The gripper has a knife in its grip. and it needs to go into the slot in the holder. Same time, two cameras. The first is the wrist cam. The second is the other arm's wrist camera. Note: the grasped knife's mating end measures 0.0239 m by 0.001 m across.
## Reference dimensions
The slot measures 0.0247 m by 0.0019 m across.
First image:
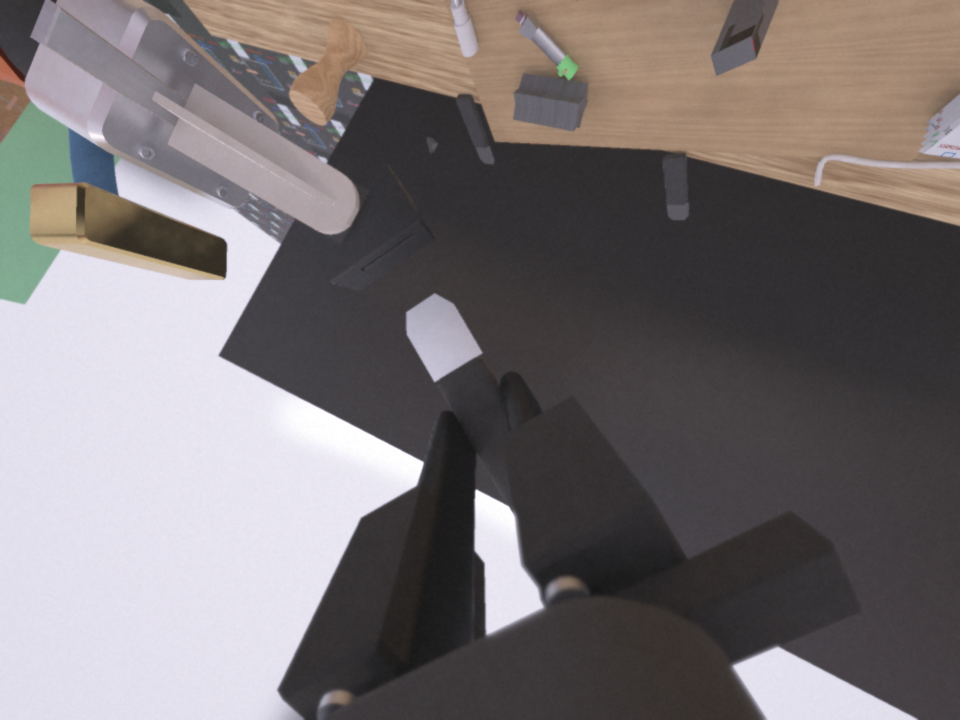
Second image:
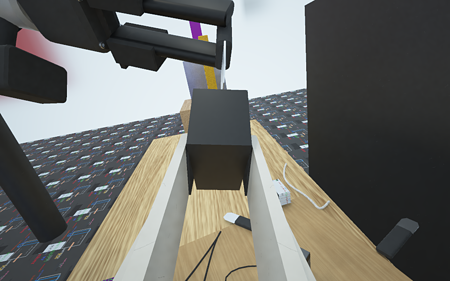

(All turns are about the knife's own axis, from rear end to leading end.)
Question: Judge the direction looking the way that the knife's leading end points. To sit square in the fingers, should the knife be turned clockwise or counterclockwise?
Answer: Clockwise
